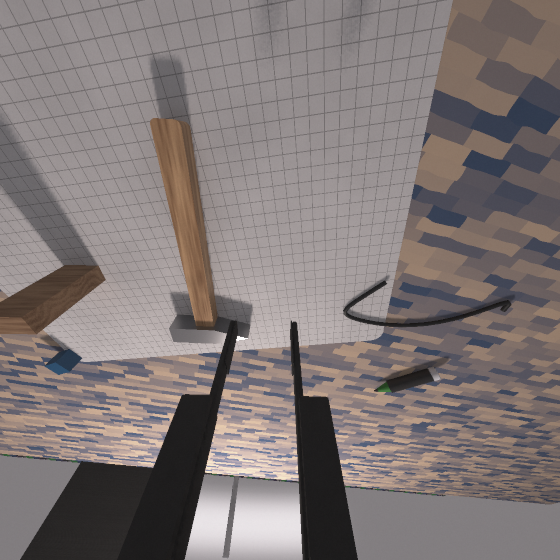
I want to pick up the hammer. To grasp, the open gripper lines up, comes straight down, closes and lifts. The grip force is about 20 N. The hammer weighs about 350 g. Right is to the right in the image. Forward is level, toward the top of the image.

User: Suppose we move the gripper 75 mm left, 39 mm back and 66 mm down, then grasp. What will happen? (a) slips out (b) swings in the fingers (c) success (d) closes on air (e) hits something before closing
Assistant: d

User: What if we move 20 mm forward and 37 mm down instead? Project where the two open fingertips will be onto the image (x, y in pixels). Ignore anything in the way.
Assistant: (243, 274) and (289, 275)

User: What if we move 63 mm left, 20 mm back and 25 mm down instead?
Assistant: (172, 320) and (216, 321)

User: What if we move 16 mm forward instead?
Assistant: (234, 308) and (291, 310)

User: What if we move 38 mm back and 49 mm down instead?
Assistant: (250, 317) and (287, 318)

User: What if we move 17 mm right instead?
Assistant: (261, 326) and (314, 327)

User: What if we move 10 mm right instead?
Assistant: (250, 326) and (303, 327)

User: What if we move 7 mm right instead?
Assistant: (247, 325) and (299, 326)
